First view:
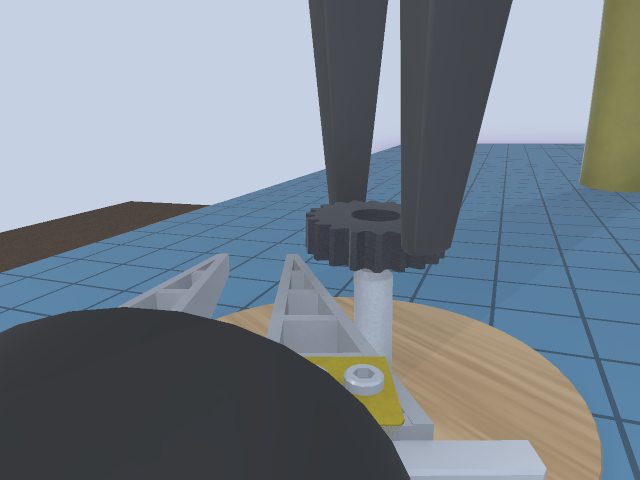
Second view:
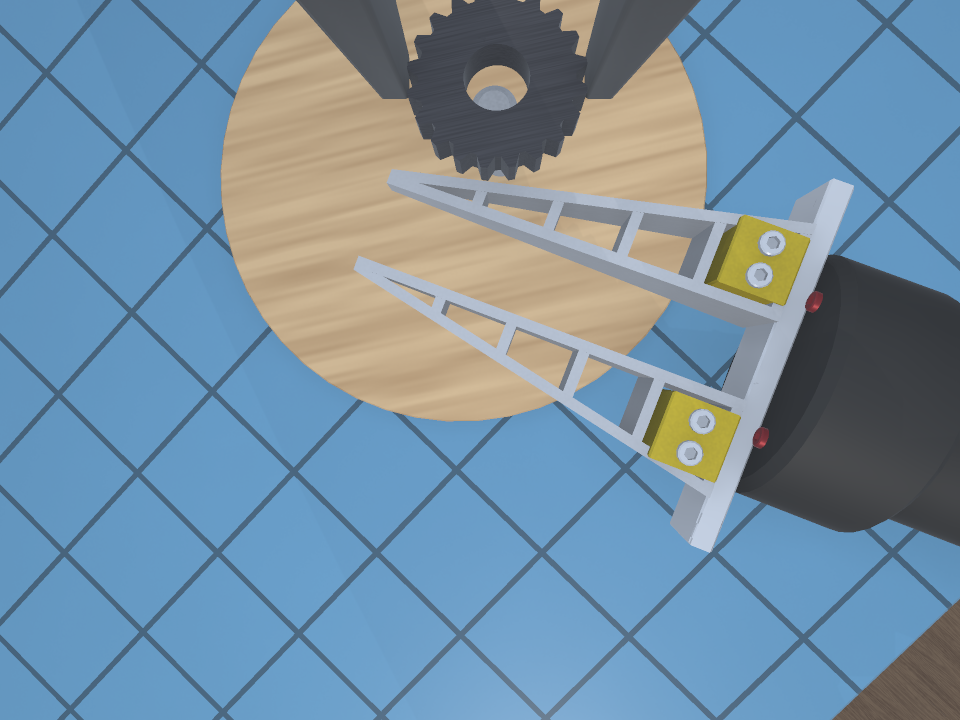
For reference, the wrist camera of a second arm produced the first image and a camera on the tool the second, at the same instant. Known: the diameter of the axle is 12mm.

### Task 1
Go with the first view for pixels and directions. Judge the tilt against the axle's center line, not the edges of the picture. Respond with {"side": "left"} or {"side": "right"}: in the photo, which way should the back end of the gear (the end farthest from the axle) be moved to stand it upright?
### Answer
{"side": "left"}
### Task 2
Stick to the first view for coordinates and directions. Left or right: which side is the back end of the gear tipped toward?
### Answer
Right
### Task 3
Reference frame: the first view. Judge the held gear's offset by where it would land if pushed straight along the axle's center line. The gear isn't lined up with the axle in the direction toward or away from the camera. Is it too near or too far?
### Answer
Too near
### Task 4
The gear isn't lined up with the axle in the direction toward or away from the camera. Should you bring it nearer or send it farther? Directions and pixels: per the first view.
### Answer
Farther
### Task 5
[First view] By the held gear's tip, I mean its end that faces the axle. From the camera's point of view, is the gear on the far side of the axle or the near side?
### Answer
The near side
